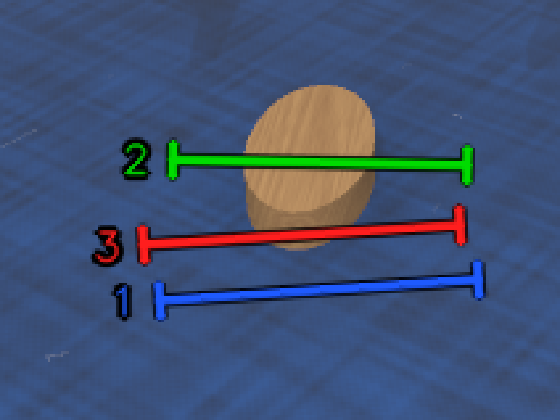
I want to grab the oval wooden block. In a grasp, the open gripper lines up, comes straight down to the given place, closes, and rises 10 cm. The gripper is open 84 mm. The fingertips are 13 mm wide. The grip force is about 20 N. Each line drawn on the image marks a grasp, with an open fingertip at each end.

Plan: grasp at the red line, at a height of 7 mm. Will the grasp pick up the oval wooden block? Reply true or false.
false
